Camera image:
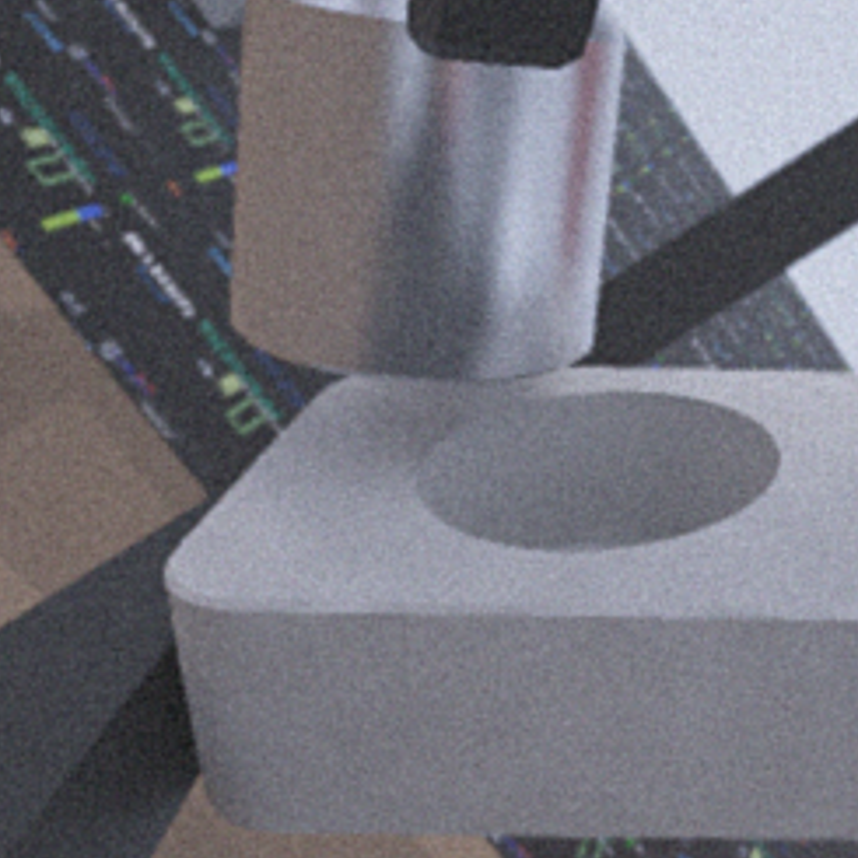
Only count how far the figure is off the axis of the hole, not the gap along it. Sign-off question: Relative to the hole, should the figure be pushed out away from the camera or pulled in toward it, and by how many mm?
In toward the camera, 9.1 mm
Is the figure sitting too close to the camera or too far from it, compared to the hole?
Too far
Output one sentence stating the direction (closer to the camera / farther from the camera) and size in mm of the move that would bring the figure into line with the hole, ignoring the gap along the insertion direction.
Move it 9.1 mm closer to the camera.
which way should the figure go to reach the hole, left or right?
right
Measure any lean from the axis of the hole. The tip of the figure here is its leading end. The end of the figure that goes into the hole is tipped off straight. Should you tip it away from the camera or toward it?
away
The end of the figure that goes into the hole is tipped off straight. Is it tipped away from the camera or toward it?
toward
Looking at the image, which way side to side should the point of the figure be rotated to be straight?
Right
